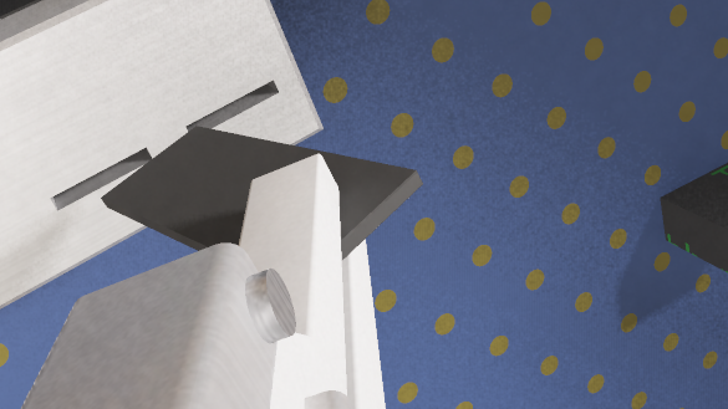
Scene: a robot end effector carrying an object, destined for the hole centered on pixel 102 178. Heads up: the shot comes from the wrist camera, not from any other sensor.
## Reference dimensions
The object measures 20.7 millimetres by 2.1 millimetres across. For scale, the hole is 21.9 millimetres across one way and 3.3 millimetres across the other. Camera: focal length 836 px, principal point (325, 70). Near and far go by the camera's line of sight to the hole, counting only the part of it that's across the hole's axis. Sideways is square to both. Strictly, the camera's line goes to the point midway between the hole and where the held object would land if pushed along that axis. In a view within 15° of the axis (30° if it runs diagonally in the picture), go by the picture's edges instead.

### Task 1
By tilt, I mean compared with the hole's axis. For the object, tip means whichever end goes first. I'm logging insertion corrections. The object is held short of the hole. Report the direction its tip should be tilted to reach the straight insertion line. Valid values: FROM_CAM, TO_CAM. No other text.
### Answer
TO_CAM
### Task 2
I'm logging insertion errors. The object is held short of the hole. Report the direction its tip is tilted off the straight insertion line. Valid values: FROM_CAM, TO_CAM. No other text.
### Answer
FROM_CAM
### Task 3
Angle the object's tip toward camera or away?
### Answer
toward
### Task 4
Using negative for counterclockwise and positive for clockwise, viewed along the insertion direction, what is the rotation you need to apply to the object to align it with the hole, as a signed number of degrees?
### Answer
+4°
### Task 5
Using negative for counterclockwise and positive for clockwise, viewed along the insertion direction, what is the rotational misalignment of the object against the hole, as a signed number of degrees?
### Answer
-4°
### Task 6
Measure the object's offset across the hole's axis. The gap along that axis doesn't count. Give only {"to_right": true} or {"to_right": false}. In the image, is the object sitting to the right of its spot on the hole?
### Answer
{"to_right": true}
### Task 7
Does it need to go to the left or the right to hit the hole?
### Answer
left
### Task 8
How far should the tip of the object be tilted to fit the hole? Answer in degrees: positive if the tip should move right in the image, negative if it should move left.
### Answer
+15°
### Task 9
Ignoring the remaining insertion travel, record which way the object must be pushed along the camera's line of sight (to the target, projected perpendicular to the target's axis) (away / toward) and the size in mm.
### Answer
Away, 10.8 mm
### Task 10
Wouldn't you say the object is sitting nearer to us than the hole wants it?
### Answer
Yes
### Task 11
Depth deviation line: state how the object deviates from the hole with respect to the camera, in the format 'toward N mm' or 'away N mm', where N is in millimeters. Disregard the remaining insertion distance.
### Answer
toward 10.8 mm
